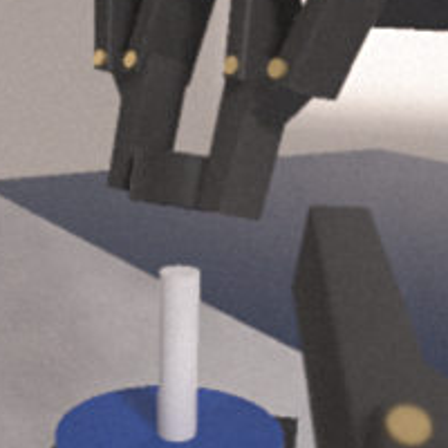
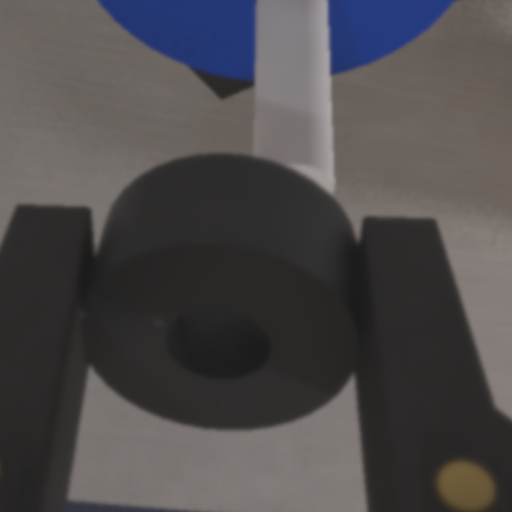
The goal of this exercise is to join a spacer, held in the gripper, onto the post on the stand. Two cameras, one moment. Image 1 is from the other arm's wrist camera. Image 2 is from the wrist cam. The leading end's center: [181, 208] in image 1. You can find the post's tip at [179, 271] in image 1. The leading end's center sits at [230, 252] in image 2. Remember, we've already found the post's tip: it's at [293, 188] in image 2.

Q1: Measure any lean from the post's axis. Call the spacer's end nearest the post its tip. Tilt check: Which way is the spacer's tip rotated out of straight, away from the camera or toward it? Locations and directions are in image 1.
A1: The tip is rotated 13° toward the camera.

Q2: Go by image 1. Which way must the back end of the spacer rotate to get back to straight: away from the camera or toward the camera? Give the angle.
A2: Toward the camera, 13°

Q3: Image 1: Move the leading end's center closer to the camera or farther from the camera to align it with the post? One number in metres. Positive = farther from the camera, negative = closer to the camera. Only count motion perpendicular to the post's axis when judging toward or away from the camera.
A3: -0.011

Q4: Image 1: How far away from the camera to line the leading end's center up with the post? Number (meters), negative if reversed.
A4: -0.011

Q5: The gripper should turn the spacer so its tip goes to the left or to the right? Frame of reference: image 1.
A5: So the tip goes to the right.

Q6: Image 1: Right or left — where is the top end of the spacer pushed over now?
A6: It is pushed over to the right.
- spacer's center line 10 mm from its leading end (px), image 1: [186, 172]
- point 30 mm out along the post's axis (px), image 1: [181, 159]
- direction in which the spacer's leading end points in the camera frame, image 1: [-0.15, 0.99, -0.01]
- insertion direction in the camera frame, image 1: [-0.01, 0.98, 0.21]
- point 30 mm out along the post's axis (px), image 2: [296, 403]
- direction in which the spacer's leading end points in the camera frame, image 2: [0.07, -0.66, 0.75]
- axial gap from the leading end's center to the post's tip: 0.015 m
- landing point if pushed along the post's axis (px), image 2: [233, 151]
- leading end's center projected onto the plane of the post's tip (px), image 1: [180, 260]
